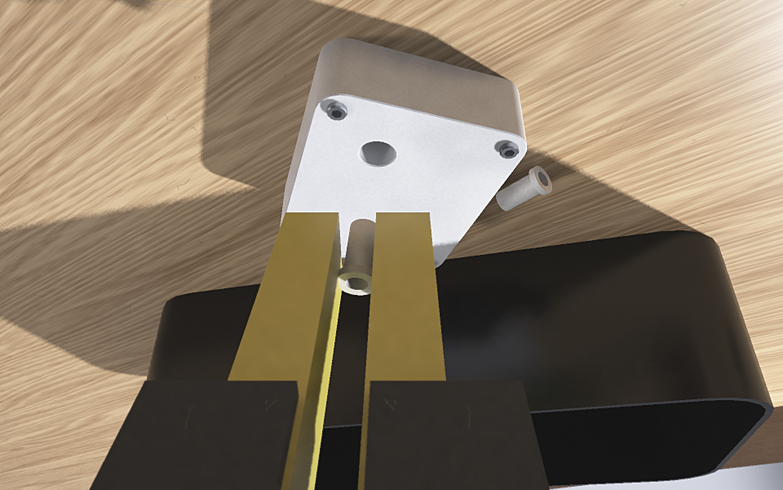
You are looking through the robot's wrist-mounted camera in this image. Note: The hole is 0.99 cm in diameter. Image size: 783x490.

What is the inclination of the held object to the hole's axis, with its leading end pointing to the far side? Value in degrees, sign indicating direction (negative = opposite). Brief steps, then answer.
Leading end at (364, 228)
10 mm back along its center line: (360, 260)
If it were straight, that would be at (363, 261)
The difference has a component of 1.5 px to the near side
At about 2.09 px/mm, that's 1.5 / 2.09 = 0.7 mm
Its tail end leans asin(0.7 / 10) = 4° that way, so its leading end points to the far side
Answer: 4
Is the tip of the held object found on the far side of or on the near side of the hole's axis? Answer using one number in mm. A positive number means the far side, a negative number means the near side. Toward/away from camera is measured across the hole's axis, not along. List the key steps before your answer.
Leading end at (364, 228), hole at (377, 154)
Gap along the axis ≈ 23.3 mm
Pushed straight in, it lands at (367, 157)
Its miss has a component of 3.5 px to the far side
Scale that way ≈ 2.42 px/mm
Offset = 3.5 / 2.42 = 1.4 mm
Answer: 1.4
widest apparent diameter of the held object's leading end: 29 px
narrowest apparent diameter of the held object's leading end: 18 px
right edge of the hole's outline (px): (395, 155)
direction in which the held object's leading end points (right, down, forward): [0.08, -0.80, 0.59]
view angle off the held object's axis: 52°
